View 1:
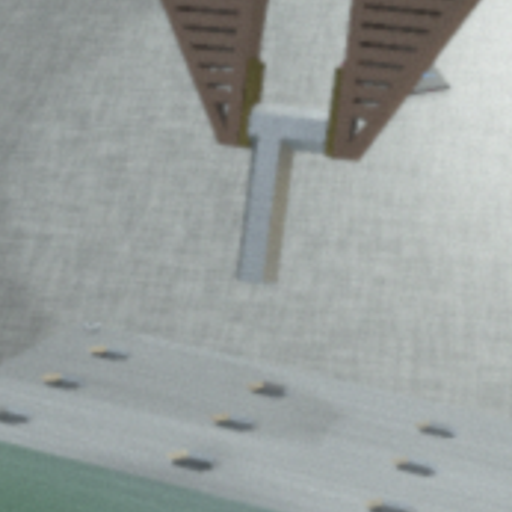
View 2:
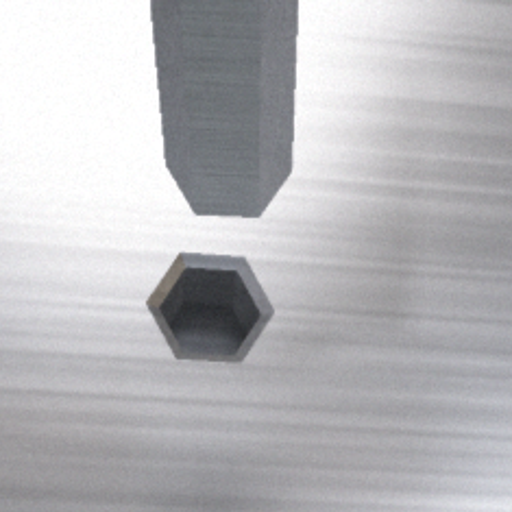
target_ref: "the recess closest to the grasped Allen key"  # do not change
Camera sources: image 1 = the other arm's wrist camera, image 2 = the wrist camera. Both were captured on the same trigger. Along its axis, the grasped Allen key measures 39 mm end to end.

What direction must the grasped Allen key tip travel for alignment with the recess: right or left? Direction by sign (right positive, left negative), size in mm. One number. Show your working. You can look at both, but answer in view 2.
Tip at [228, 172], recess at [210, 307]
Gap along the axis ≈ 32.3 mm
Pushed straight in, it lands at [210, 314]
Its miss has a component of 1.1 px right
Scale that way ≈ 10.64 px/mm
Offset = 1.1 / 10.64 = 0.1 mm
So: -0.1
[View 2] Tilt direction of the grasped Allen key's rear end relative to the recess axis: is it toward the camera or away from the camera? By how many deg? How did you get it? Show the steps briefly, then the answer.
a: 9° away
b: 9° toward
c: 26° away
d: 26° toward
Tip at [228, 172]
10 mm back along its center line: [226, 90]
If it were straight, that would be at [236, 111]
The difference has a component of 20.6 px away from the camera
At about 13.59 px/mm, that's 20.6 / 13.59 = 1.5 mm
Its rear end leans asin(1.5 / 10) = 9° that way, so its tip points toward the camera
So: a
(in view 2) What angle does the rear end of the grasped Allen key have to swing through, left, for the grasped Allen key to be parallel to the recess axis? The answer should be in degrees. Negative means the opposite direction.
-5
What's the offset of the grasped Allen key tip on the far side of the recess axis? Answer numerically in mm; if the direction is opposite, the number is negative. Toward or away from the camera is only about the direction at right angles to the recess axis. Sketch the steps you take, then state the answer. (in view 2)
View 2: tip at [228, 172], recess at [210, 307]
View 1: tip at [255, 283], recess at [234, 422]
Let g be the gap along the axis, d the offset away from view 2's camera, and s the offset to the right in view 2
s ≈ 0.1 mm
In view 2 it looks 10.0 mm out along the axis: 0.33 g + 0.94 d = 10.0
In view 1 it looks 30.3 mm out along the axis: 0.95 g + 0.31 d - 0.11 s = 30.3
Solving: g = 32.1 mm, d = -0.6 mm
So: -0.6
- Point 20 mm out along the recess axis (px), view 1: [248, 336]
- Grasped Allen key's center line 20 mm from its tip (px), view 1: [267, 191]
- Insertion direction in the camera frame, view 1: [-0.16, 0.92, 0.35]
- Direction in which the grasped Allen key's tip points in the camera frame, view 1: [-0.13, 0.97, 0.18]
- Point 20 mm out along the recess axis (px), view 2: [220, 226]
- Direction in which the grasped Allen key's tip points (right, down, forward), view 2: [-0.10, 0.31, 0.94]
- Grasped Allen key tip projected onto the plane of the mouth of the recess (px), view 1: [234, 423]
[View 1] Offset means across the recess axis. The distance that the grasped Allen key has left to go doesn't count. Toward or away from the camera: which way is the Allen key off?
Toward the camera
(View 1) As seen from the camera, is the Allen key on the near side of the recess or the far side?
near
